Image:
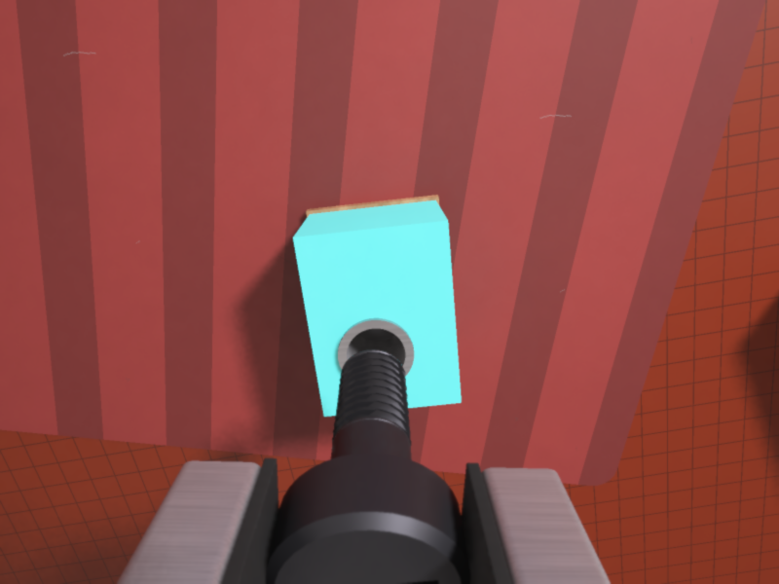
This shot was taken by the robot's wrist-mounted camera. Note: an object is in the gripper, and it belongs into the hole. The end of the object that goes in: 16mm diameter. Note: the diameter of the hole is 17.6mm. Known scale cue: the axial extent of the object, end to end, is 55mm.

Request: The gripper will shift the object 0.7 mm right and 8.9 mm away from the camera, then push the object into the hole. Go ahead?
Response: Not yet. Tilt the object's tail end 7 degrees toward the camera, pivoting on its leading end. Then make that move, and slide it straight in.
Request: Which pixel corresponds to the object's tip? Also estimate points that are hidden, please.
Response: (372, 375)
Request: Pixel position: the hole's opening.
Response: (376, 355)
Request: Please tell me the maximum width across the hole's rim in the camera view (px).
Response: 59
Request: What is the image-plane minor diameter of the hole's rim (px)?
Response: 53
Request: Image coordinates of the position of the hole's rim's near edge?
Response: (376, 328)
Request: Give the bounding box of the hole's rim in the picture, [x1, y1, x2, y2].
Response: [346, 328, 405, 381]
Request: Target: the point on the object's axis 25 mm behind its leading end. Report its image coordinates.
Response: (371, 450)
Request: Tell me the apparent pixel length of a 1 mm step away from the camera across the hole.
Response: 3.0
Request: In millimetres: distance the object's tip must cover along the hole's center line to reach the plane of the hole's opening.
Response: 29.4 mm
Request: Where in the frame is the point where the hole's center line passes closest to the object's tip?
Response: (374, 408)
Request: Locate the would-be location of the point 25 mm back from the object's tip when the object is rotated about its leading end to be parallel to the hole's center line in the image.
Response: (370, 437)
